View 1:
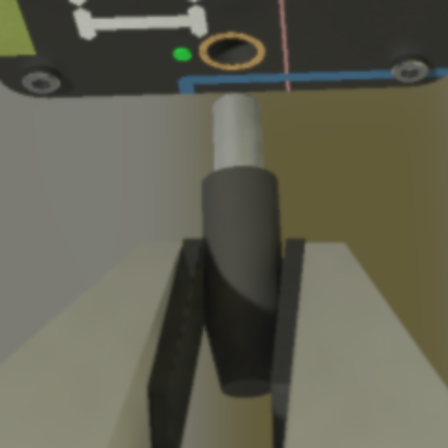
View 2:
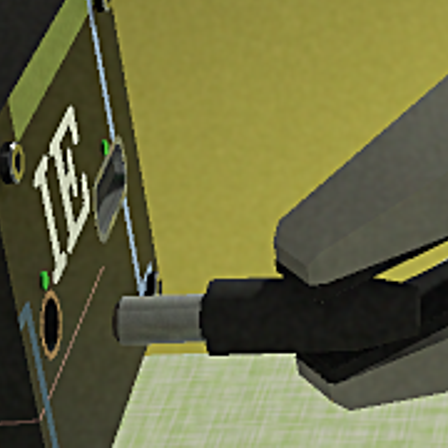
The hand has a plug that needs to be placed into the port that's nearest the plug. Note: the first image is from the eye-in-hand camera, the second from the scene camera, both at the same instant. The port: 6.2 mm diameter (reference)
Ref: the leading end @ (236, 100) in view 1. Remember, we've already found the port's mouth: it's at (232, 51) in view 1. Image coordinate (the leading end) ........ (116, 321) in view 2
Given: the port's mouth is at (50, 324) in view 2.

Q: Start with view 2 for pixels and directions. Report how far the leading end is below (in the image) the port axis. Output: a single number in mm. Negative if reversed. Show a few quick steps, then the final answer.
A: Leading end at (116, 321), port at (50, 324)
Gap along the axis ≈ 7.3 mm
Pushed straight in, it lands at (53, 325)
Its miss has a component of 1.2 px down in the image
Scale that way ≈ 8.85 px/mm
Offset = 1.2 / 8.85 = 0.1 mm
=> 0.1

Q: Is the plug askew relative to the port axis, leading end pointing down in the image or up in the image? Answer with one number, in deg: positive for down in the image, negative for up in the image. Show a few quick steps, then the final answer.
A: Leading end at (116, 321)
30 mm back along its center line: (375, 311)
If it were straight, that would be at (374, 301)
The difference has a component of 9.8 px down in the image
At about 8.8 px/mm, that's 9.8 / 8.8 = 1.1 mm
Its rear end leans asin(1.1 / 30) = 2° that way, so its leading end points up in the image
=> -2

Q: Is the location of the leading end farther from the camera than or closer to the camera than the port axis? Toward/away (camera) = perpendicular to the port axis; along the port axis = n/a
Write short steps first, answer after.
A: View 2: leading end at (116, 321), port at (50, 324)
View 1: leading end at (236, 100), port at (232, 51)
Let g be the gap along the axis, d the offset away from view 2's camera, and s the offset downward in view 2
s ≈ 0.1 mm
In view 2 it looks 7.3 mm out along the axis: 0.96 g + 0.29 d = 7.3
In view 1 it looks 5.7 mm out along the axis: 0.84 g - 0.48 d + 0.26 s = 5.7
Solving: g = 7.3 mm, d = 1.0 mm
=> farther
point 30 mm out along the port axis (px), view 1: (229, 282)
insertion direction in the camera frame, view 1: [-0.04, -0.86, 0.52]
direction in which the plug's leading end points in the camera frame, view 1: [-0.08, -0.86, 0.51]
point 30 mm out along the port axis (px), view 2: (309, 305)
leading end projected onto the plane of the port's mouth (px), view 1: (236, 48)

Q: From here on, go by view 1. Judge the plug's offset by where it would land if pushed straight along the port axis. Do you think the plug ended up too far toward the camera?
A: Yes

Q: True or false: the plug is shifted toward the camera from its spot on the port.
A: True
